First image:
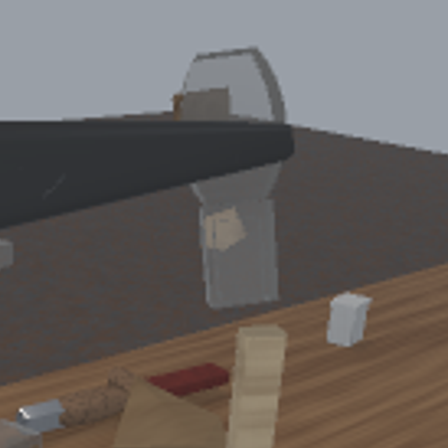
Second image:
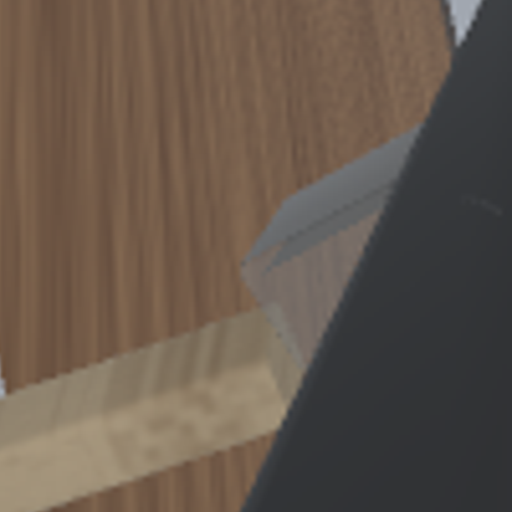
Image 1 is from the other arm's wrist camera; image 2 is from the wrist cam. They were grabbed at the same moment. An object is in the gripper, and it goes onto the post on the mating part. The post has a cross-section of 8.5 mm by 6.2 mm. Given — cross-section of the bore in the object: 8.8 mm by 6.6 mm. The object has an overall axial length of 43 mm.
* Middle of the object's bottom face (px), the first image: (242, 302)
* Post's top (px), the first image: (262, 331)
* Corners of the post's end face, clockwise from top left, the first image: (236, 326), (277, 325), (289, 335), (247, 337)
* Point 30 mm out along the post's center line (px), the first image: (282, 163)
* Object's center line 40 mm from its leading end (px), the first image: (225, 72)
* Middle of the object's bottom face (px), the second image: (300, 293)
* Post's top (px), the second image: (285, 362)
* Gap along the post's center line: 3.7 mm
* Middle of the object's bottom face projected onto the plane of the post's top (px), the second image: (251, 309)
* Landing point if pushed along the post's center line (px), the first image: (240, 320)
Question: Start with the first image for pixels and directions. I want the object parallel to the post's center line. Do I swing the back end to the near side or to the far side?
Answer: Near side
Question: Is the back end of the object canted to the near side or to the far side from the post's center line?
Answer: Far side
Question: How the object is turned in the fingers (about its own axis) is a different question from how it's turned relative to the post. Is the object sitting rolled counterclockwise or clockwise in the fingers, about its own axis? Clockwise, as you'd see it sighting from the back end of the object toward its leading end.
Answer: Clockwise
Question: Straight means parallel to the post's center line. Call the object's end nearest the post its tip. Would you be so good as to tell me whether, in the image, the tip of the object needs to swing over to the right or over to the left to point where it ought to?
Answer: It needs to swing 10° over to the left.
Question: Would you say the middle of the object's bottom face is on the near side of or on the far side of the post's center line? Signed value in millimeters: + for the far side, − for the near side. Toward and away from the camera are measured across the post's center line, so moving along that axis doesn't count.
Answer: 5.1
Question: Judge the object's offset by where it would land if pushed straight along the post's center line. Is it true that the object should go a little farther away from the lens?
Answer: No
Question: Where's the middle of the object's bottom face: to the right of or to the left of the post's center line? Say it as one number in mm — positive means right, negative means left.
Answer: -4.6
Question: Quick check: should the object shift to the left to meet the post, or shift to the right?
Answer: It should shift to the right.
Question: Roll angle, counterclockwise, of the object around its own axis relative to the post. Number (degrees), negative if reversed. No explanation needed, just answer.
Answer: -11
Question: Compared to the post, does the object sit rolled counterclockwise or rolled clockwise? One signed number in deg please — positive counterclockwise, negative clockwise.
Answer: -11
